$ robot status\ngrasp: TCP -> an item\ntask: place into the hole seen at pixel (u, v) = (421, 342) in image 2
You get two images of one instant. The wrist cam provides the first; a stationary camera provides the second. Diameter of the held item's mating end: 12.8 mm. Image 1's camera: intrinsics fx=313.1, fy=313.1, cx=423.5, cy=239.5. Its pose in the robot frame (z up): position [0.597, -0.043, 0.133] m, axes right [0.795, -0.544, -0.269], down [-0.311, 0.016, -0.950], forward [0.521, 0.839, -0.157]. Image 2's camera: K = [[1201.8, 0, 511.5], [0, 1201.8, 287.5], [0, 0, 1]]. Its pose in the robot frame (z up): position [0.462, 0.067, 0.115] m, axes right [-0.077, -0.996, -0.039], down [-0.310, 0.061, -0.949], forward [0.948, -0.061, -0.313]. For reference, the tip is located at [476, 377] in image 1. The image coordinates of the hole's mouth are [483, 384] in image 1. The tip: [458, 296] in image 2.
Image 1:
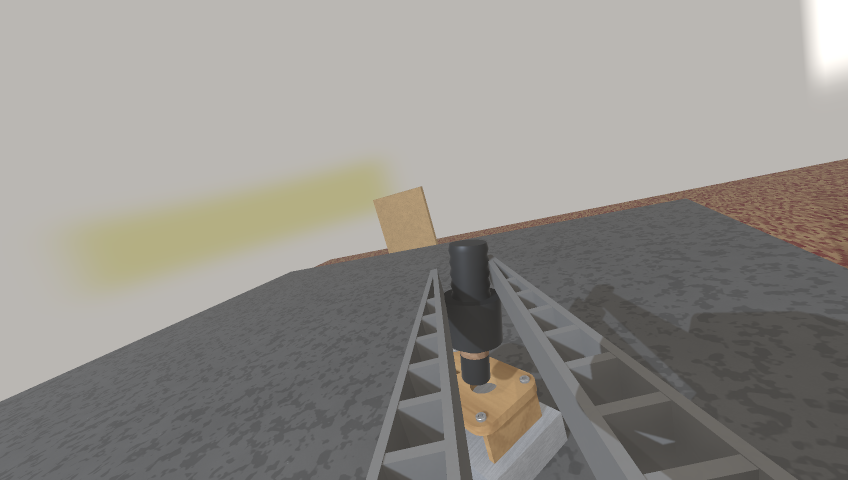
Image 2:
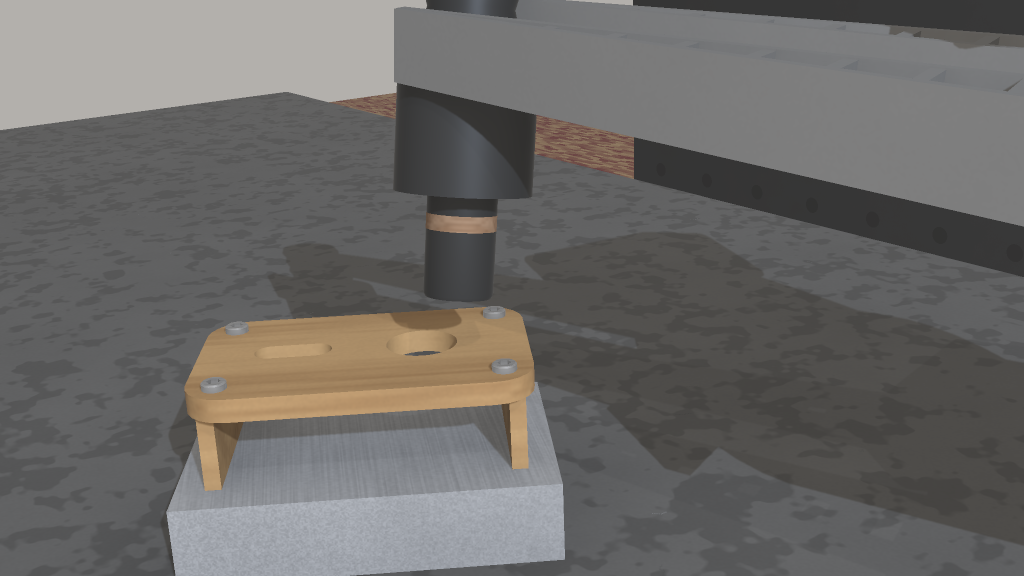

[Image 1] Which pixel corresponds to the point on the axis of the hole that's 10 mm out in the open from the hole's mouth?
[478, 365]
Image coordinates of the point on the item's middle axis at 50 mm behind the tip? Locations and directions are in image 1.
[469, 269]
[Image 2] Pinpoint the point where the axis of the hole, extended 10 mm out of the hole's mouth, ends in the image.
[418, 293]
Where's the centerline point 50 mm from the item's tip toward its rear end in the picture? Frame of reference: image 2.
[471, 15]
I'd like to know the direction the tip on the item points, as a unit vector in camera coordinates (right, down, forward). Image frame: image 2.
[-0.05, 0.99, 0.15]
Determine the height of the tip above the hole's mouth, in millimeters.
11.7 mm
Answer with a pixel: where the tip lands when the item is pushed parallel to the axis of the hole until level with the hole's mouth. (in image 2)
[461, 355]
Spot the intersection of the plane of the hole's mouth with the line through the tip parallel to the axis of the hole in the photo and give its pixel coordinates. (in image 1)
[482, 399]
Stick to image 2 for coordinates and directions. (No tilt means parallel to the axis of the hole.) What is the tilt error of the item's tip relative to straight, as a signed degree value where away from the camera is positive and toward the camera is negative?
-9°
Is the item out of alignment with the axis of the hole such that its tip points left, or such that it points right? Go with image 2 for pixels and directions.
left
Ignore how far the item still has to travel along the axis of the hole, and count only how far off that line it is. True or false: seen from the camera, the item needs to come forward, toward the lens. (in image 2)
False
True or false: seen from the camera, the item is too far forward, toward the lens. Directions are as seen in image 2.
True
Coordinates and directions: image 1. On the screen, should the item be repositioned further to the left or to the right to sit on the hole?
It should be repositioned further to the right.
